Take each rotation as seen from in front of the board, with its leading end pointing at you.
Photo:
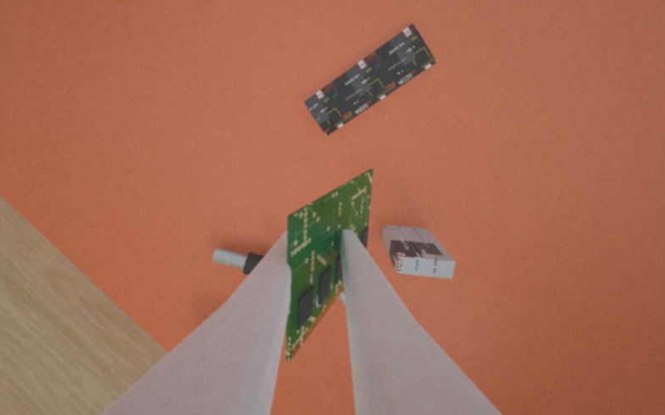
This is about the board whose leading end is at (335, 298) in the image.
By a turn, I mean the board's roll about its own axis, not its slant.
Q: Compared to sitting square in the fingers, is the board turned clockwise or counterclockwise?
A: Counterclockwise
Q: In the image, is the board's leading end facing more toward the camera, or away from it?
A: Away
